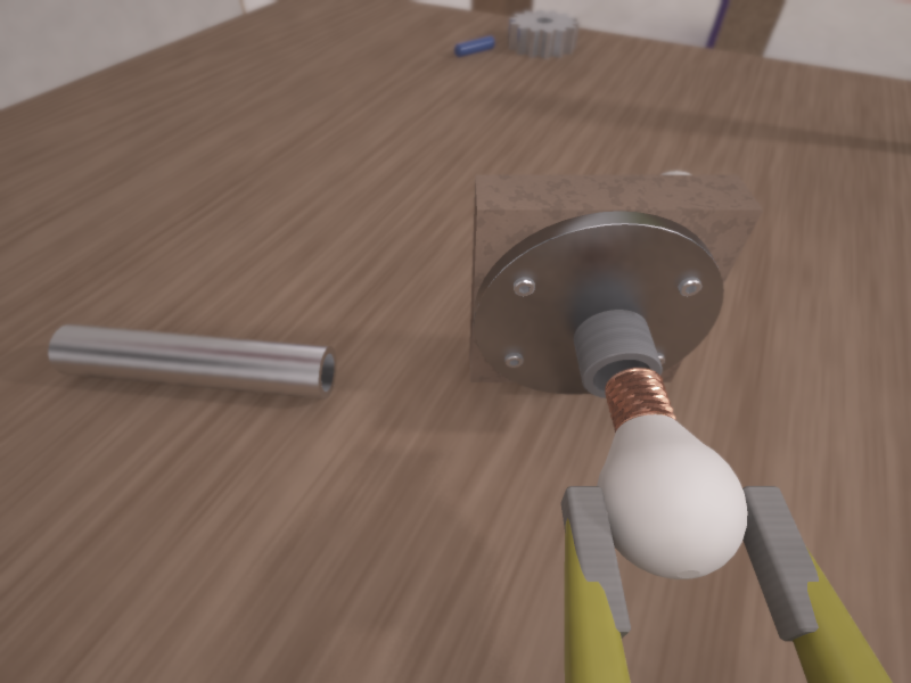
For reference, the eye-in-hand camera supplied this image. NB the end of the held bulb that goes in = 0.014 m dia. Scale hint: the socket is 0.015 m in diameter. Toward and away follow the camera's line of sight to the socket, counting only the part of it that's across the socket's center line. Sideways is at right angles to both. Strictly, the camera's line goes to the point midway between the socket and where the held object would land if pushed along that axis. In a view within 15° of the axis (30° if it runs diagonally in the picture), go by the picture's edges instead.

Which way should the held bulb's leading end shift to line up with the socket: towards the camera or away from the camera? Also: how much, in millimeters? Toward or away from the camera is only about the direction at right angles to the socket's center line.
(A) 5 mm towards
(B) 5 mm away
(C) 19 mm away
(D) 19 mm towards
B
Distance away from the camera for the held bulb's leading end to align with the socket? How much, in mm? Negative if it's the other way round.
+5
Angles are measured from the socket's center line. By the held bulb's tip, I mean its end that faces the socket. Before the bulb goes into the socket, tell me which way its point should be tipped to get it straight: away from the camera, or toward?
Toward
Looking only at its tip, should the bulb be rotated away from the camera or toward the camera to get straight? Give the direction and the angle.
Toward the camera, 2.8°
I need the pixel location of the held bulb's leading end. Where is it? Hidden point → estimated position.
x=632, y=384
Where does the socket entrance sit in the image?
x=621, y=377
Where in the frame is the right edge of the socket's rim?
x=651, y=370
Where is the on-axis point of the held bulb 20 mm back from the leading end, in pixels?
x=653, y=456
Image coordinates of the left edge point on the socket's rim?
x=593, y=384
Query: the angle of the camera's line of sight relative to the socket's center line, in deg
54.8
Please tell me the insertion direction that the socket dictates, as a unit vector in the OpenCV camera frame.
[0.00, -0.75, 0.66]
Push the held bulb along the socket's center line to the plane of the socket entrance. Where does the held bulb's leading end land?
x=626, y=363
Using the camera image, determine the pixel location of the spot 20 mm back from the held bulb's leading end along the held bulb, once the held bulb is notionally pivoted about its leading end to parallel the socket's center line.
x=654, y=458
